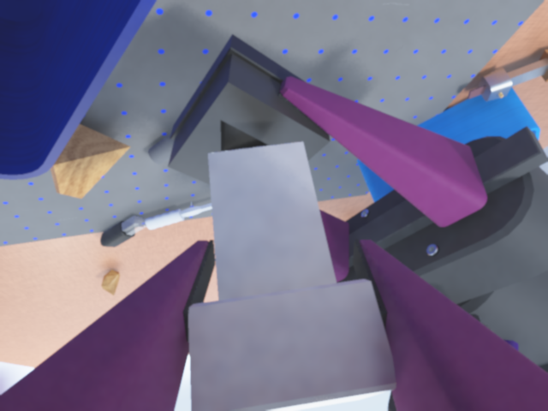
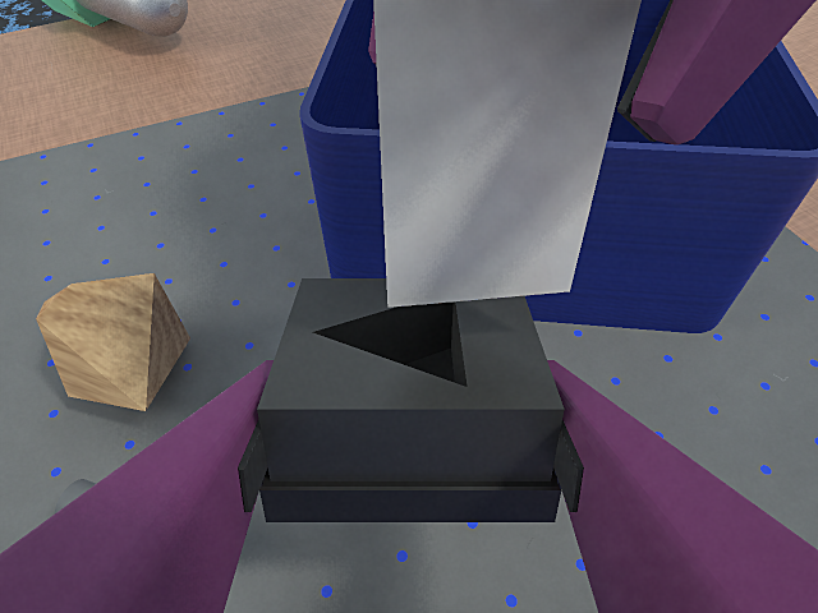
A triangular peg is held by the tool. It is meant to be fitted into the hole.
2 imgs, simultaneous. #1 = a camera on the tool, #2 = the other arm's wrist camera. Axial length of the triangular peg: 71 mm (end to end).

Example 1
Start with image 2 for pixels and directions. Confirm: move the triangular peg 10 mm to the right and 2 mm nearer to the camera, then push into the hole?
Not yet. That move goes the wrong way. Swing the triangular peg's back end 11° further from the camera, pivoting on its tip. Roll it 37° clockwise, as seen from its back end. Move the triangular peg 10 mm to the left and 2 mm nearer to the camera. Then push it straight in.
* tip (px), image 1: (257, 162)
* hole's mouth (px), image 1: (245, 154)
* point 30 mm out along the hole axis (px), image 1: (240, 223)
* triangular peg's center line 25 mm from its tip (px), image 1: (267, 231)
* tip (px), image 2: (469, 269)
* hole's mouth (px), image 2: (410, 332)
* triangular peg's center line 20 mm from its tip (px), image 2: (478, 161)
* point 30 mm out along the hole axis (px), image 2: (410, 166)
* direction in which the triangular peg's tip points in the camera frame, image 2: [0.01, 0.74, 0.67]
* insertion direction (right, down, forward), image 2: [0.00, 0.85, 0.52]
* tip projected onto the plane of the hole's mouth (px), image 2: (465, 328)
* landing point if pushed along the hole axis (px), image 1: (258, 136)

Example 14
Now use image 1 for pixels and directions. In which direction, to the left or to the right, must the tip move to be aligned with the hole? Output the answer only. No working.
left
